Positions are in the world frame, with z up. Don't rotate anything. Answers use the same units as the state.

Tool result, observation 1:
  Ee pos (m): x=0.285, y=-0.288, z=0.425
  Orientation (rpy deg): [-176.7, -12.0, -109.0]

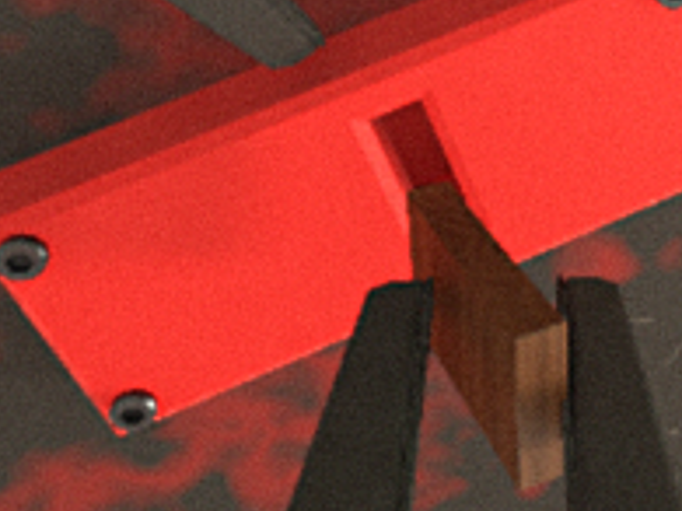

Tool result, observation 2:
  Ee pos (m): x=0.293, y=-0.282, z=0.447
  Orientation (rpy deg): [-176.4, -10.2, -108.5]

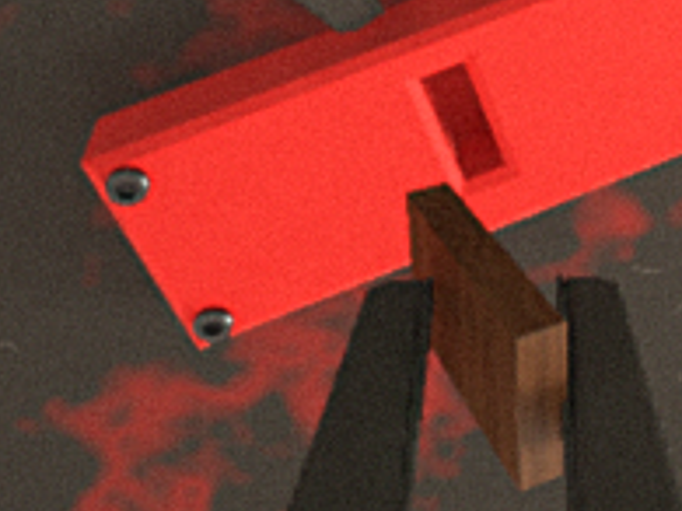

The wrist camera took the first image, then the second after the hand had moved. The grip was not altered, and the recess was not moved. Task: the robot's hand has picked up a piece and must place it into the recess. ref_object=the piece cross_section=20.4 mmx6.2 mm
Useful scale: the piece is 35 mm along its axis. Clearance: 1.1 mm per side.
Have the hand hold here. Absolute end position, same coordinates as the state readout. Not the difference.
x=0.293, y=-0.282, z=0.447
